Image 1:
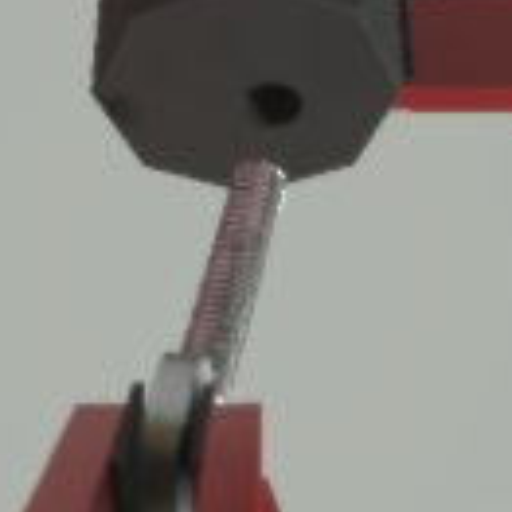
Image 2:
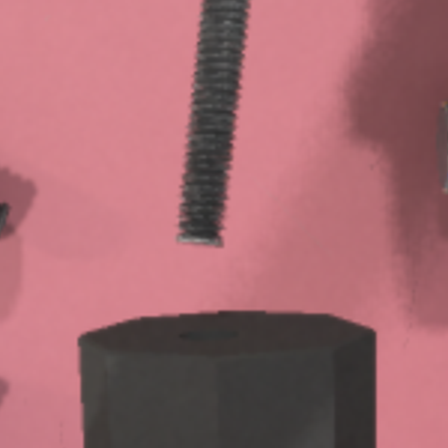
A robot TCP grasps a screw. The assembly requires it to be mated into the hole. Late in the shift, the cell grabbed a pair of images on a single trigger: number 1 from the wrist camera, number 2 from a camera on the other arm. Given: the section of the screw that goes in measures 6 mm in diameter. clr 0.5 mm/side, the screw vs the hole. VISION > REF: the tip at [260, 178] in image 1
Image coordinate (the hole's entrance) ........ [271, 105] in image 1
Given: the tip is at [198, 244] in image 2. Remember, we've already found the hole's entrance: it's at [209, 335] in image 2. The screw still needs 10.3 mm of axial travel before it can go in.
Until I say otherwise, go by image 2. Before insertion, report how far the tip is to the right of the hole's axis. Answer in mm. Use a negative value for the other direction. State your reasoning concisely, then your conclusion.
Tip at [198, 244], hole at [209, 335]
Gap along the axis ≈ 10.3 mm
Pushed straight in, it lands at [201, 333]
Its miss has a component of 7.4 px to the left
Scale that way ≈ 8.65 px/mm
Offset = 7.4 / 8.65 = 0.9 mm
Answer: -0.9

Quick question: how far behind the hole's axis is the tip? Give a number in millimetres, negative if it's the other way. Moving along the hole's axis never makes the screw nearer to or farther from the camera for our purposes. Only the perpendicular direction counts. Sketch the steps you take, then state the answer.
Image 2: tip at [198, 244], hole at [209, 335]
Image 1: tip at [260, 178], hole at [271, 105]
Let g be the gap along the axis, d the offset away from image 2's camera, and s the offset to the right in image 2
s ≈ -0.9 mm
In image 2 it looks 10.4 mm out along the axis: 0.99 g + 0.16 d = 10.4
In image 1 it looks -1.2 mm across the axis (right is positive): -1.0 d - 0.1 s = -1.2
Solving: g = 10.3 mm, d = 1.3 mm
Answer: 1.3

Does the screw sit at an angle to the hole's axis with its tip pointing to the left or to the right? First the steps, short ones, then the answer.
Tip at [198, 244]
20 mm back along its center line: [218, 70]
If it were straight, that would be at [192, 66]
The difference has a component of 26.1 px to the right
At about 8.85 px/mm, that's 26.1 / 8.85 = 2.9 mm
Its back end leans asin(2.9 / 20) = 8° that way, so its tip points to the left
Answer: Left

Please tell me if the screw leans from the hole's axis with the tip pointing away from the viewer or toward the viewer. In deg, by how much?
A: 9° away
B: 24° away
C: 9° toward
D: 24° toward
C
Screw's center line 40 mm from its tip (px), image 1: [182, 449]
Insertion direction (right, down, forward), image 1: [0.01, -0.78, 0.63]
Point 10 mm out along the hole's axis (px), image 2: [206, 248]
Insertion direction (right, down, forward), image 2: [0.02, 0.98, 0.20]
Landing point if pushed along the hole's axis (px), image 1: [260, 111]

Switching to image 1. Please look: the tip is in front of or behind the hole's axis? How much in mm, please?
Behind, 1.0 mm

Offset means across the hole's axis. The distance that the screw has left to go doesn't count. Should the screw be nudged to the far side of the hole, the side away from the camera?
No
